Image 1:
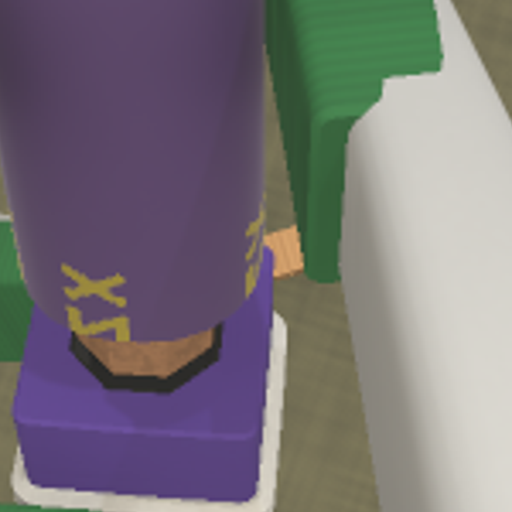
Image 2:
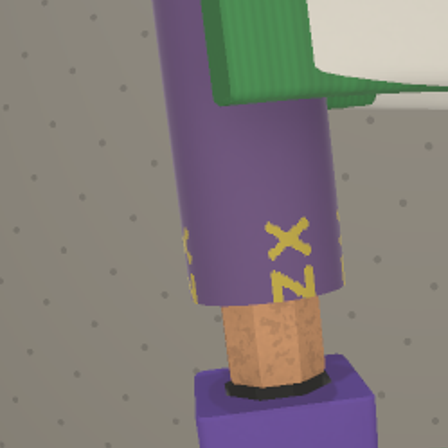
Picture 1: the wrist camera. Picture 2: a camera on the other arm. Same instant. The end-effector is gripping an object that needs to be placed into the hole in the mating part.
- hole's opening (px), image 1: (147, 329)
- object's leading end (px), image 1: (148, 322)
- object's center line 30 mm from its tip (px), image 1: (129, 102)
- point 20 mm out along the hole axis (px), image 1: (136, 194)
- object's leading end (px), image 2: (276, 372)
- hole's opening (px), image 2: (277, 382)
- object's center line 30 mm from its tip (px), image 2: (250, 145)
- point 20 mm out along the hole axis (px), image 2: (260, 233)
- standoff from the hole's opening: 1 mm
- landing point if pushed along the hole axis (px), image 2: (277, 382)
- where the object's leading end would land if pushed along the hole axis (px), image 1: (148, 330)
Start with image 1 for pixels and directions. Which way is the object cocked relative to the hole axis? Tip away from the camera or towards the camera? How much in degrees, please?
0.0°
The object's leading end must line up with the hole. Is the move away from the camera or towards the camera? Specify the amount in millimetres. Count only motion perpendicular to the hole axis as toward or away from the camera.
0 mm
